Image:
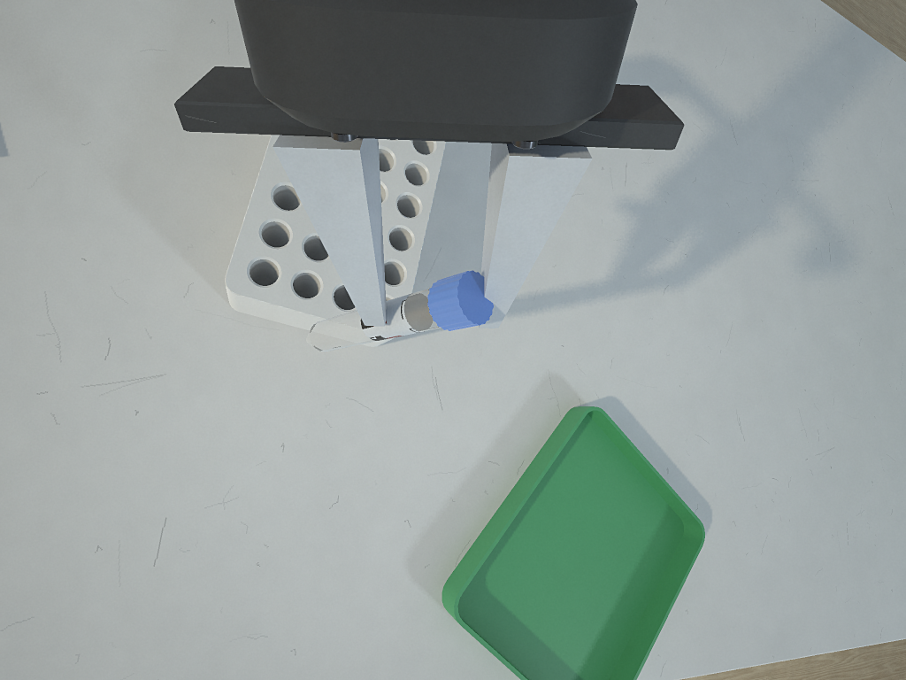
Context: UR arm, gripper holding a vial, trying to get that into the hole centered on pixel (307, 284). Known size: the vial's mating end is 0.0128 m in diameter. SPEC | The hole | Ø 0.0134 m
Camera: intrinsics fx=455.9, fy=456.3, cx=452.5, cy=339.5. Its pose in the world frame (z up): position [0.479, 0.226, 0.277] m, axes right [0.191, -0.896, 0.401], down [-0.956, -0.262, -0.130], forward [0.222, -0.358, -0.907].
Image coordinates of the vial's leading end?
(309, 339)
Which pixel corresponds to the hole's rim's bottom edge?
(306, 297)
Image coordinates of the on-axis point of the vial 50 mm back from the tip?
(381, 321)
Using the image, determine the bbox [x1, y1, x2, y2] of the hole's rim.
[293, 271, 320, 297]
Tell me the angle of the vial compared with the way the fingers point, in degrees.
52°
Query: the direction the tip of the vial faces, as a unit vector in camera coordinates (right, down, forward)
[-0.72, 0.13, 0.68]
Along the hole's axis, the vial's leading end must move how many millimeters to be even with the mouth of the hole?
32.0 mm
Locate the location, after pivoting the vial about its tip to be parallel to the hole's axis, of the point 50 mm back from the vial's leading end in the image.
(327, 320)
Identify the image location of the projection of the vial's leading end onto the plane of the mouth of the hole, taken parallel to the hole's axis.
(301, 348)
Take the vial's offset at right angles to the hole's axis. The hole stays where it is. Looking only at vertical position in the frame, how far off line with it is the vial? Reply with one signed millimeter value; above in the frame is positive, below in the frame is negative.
-32.2 mm
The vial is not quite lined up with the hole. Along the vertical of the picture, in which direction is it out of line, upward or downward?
Downward
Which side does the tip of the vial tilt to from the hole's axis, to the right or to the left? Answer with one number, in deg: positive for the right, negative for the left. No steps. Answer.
-23
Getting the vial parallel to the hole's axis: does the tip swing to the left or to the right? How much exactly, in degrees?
Right, 23°
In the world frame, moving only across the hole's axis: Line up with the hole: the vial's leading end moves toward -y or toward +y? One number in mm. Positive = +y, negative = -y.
5.7
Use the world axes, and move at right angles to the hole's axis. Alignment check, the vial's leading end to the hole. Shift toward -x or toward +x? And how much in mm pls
+x, 31.7 mm
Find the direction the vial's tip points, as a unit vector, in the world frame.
[-0.11, 0.37, -0.92]
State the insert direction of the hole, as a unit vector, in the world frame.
[0.00, 0.00, -1.00]
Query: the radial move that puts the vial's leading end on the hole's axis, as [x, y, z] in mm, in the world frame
[31.7, 5.7, 0.0]
